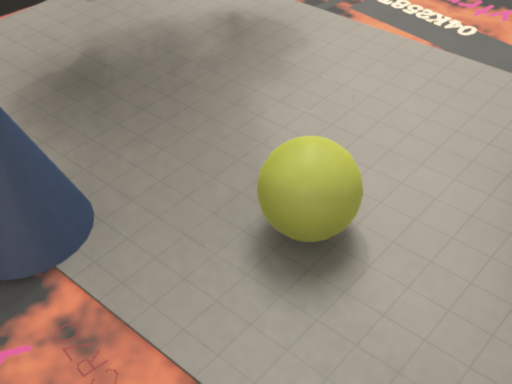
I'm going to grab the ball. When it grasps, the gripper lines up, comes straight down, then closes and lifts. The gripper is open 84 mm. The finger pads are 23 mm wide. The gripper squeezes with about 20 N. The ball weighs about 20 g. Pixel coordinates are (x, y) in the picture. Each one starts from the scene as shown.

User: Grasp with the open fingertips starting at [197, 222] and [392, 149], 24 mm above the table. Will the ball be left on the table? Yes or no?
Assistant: No

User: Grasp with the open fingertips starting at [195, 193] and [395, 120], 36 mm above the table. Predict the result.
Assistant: It slips out of the fingers as they lift.

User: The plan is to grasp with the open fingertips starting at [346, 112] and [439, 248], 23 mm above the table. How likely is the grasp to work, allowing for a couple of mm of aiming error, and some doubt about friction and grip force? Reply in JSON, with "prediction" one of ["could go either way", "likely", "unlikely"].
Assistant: {"prediction": "unlikely"}

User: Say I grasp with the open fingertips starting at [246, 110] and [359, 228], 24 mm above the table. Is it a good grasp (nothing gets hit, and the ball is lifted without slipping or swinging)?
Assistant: Yes

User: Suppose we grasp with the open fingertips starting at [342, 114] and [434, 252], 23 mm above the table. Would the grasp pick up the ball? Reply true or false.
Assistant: false

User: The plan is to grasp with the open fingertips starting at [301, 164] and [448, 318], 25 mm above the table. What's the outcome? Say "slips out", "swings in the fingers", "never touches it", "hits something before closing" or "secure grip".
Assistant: hits something before closing
